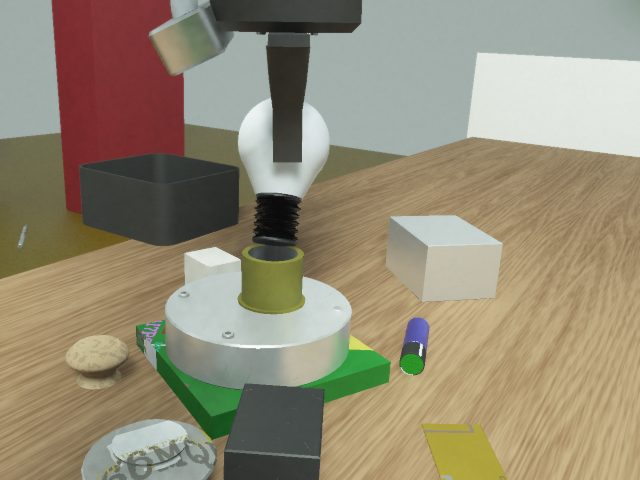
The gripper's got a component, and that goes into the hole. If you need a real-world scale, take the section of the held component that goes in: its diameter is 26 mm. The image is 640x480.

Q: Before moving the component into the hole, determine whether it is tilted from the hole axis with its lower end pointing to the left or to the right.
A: left
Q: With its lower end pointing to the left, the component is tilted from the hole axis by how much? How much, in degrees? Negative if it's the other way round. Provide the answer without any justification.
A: 4
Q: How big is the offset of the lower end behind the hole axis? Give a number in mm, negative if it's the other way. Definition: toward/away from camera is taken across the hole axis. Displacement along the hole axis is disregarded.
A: 1.0
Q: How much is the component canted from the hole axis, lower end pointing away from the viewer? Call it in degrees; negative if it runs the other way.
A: -24
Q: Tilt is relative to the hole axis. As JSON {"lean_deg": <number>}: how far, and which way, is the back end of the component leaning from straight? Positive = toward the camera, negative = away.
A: {"lean_deg": -24}
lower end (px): (274, 243)
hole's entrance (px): (273, 252)
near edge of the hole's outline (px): (272, 261)
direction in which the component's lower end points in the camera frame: [-0.09, 0.99, -0.13]
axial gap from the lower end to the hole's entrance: 5.1 mm
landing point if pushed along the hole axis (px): (274, 252)
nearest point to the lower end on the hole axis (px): (273, 244)
